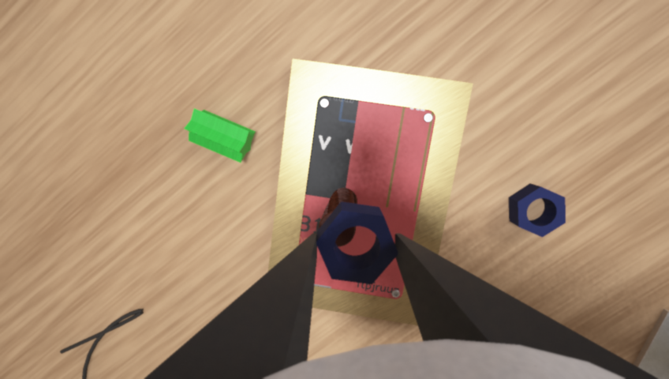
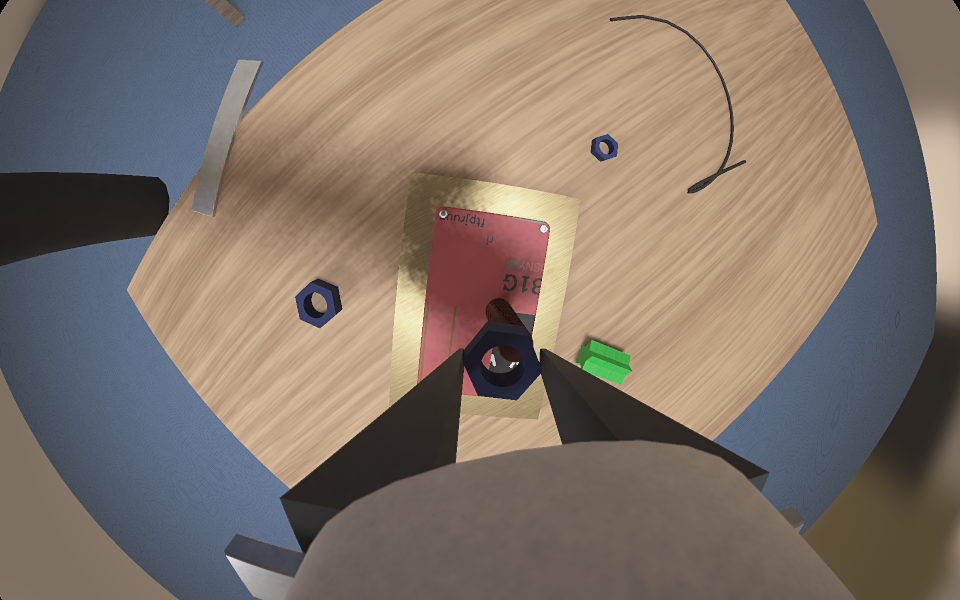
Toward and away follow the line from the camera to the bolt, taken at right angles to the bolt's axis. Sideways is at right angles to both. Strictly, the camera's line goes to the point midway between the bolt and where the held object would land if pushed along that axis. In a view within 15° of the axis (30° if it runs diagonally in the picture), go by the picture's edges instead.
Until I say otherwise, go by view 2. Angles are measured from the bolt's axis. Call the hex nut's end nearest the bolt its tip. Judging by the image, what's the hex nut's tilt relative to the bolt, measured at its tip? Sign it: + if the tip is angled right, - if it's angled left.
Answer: 3°
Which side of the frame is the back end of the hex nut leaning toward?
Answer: Left
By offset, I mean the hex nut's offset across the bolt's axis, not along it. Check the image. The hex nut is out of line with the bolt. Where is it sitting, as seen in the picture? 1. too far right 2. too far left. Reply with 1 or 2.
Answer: 2
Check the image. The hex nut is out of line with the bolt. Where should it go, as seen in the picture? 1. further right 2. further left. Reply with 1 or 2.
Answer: 1
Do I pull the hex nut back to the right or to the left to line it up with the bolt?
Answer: right
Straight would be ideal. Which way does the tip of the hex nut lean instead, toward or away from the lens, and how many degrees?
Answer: Away from the lens, 3°
